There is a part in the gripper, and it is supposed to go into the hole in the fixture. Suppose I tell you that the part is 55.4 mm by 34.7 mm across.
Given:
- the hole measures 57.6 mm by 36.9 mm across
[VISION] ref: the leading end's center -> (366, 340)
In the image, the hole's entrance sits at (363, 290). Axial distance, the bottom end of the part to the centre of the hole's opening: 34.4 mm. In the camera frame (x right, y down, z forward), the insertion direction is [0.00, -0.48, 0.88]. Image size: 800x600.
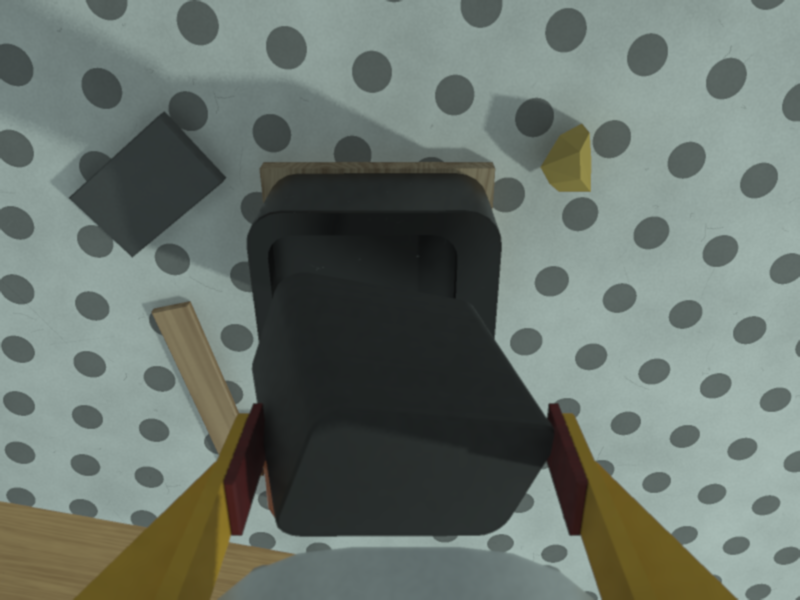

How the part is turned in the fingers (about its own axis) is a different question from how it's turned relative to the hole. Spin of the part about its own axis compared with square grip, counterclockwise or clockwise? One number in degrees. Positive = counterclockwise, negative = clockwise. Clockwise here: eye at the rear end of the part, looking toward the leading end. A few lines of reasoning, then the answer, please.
Across its leading end, its midline runs from (265, 327) to (455, 353)
Square in the fingers, that would run from (262, 359) to (463, 323)
So it's rolled about 22° clockwise
Final answer: -22

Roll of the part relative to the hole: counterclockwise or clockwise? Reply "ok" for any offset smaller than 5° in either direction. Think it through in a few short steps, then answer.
Across its leading end, its midline runs from (265, 327) to (455, 353)
Matched to the hole, that would run from (262, 358) to (463, 324)
So it's rolled about 21° clockwise
Final answer: clockwise

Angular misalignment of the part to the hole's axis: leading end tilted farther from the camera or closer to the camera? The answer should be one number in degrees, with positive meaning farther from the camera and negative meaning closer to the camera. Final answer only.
-4

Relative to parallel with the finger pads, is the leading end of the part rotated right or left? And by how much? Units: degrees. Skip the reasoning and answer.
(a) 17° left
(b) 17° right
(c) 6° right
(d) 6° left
a

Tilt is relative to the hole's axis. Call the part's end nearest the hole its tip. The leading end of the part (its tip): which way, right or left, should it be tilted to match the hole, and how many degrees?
Right, 17°

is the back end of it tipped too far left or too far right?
right

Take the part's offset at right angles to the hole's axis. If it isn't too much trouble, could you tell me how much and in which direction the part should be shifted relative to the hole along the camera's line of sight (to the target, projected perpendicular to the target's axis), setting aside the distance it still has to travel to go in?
3.2 mm away from the camera
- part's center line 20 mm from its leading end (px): (386, 390)
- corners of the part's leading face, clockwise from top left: (283, 269), (479, 303), (433, 398), (248, 379)
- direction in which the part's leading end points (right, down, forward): [-0.28, -0.55, 0.79]
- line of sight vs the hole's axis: 28°
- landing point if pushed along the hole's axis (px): (372, 281)
